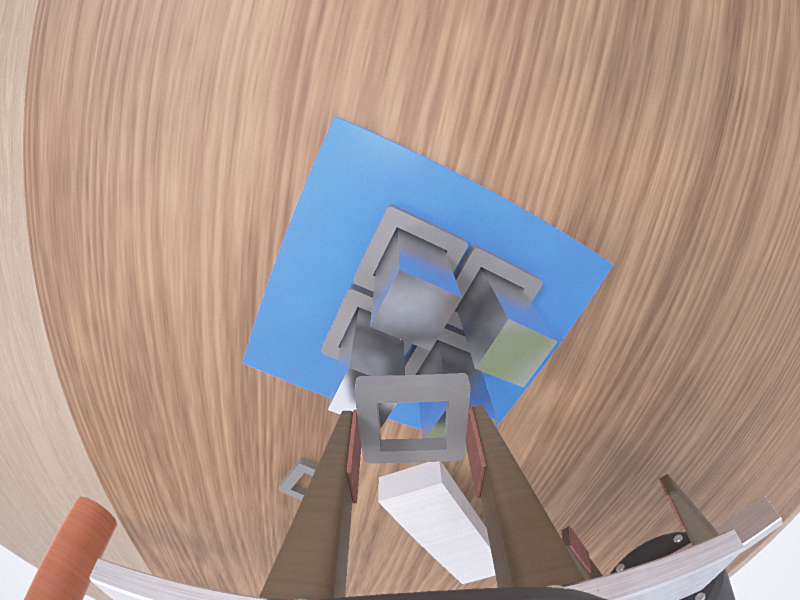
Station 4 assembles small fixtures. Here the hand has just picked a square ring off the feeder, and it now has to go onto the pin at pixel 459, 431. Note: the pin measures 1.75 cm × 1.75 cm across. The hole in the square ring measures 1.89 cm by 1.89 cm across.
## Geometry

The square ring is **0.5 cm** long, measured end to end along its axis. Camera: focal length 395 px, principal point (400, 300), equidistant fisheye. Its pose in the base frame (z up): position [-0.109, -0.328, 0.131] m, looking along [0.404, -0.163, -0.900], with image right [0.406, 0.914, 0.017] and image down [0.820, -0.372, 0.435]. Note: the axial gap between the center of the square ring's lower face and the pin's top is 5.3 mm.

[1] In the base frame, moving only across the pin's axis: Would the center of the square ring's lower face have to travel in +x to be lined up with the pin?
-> yes
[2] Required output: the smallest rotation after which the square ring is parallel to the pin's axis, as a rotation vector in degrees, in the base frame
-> [-1, 0, 0]
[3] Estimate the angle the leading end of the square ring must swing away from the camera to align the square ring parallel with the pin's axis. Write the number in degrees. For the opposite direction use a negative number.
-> 0
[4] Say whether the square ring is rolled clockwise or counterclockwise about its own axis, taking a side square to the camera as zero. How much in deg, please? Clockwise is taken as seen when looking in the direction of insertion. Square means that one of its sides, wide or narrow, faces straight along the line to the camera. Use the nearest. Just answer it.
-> clockwise, 1 degree
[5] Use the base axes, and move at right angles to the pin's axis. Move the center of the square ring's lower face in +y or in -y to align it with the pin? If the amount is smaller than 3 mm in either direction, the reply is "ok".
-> +y
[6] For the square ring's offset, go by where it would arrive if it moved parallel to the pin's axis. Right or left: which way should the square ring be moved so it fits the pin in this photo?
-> right
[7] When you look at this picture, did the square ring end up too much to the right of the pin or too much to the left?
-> left
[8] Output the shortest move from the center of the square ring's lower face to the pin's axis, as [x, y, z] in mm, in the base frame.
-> [17.5, 9.0, 0.0]
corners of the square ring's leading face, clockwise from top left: (355, 375), (468, 372), (461, 448), (364, 451)
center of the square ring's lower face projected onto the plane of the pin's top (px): (411, 403)
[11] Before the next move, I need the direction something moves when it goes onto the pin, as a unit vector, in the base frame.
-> [0.00, 0.00, -1.00]
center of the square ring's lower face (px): (412, 415)
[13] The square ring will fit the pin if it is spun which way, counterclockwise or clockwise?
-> clockwise
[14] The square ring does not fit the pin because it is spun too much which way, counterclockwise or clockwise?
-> counterclockwise
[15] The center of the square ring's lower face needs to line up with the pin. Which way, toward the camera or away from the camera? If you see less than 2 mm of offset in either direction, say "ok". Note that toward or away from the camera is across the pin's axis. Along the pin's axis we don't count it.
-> away
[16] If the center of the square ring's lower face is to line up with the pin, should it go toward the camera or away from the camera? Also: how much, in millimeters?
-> away, 14.5 mm
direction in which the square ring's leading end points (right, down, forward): [0.00, -0.44, 0.90]
